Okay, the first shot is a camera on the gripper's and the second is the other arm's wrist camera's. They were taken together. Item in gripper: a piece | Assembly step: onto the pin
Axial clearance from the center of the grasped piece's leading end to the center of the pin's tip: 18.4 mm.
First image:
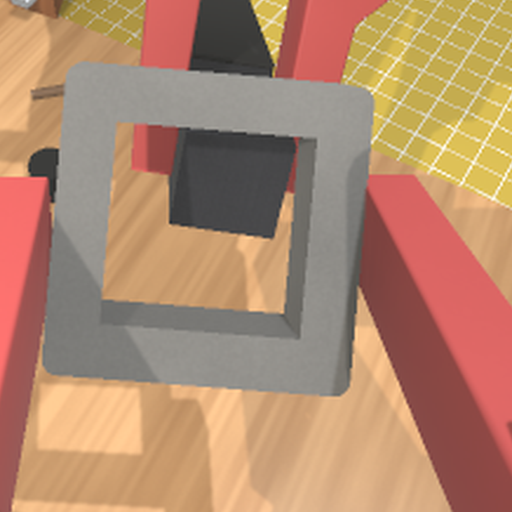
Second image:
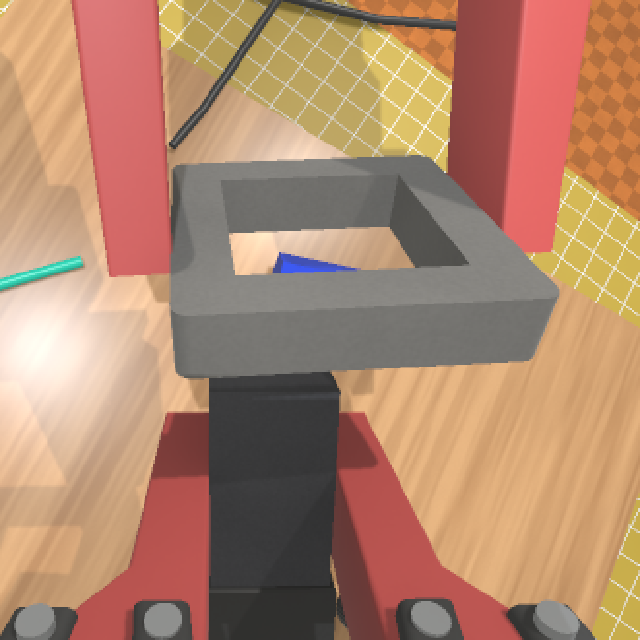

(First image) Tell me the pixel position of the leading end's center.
[200, 214]
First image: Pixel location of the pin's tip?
[231, 186]
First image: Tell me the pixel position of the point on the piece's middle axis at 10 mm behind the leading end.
[208, 230]
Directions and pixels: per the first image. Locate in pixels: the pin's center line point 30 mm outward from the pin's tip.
[248, 291]
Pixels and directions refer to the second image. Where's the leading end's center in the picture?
[322, 274]
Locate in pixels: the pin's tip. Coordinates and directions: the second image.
[269, 369]
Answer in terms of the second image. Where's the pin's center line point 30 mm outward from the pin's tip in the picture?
[273, 200]
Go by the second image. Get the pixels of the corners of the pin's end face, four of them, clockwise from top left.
[211, 350], [318, 350], [341, 391], [209, 391]
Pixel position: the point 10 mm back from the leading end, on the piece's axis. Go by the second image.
[328, 218]
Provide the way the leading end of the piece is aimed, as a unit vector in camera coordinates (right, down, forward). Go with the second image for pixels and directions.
[0.01, 0.80, 0.60]
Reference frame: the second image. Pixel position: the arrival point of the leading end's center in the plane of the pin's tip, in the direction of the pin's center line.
[317, 379]
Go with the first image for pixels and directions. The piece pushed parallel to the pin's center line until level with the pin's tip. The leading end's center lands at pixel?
[196, 158]
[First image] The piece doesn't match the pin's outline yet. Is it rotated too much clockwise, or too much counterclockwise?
It's rotated too much counterclockwise.
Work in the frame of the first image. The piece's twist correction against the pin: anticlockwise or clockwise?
The twist correction is clockwise.
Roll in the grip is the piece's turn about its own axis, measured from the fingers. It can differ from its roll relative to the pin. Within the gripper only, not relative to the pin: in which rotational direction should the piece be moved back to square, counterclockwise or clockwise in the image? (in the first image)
Counterclockwise
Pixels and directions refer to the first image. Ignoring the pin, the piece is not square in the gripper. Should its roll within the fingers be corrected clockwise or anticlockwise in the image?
Anticlockwise
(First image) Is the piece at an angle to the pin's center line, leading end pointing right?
No
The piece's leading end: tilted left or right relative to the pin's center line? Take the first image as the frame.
Left
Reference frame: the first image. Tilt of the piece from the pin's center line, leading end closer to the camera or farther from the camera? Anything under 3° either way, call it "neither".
Farther
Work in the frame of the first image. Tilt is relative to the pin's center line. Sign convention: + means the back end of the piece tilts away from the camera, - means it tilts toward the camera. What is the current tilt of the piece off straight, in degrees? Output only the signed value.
-20
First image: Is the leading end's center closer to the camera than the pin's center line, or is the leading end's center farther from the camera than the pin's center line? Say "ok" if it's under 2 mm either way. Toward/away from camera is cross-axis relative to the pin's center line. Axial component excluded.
Closer
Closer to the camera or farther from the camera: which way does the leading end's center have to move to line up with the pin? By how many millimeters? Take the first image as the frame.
7.1 mm farther
